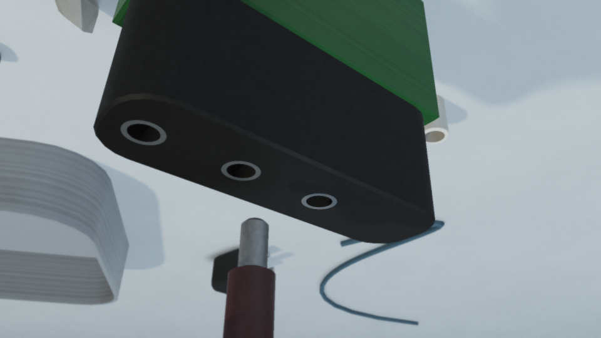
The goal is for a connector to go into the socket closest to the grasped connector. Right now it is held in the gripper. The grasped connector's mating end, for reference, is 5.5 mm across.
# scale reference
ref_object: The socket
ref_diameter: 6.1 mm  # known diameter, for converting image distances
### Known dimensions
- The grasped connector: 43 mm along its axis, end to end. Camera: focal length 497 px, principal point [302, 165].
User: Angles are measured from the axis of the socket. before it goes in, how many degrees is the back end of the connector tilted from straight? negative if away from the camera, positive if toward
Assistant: +4°

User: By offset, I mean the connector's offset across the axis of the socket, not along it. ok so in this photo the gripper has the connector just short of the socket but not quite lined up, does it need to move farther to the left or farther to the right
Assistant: farther to the left
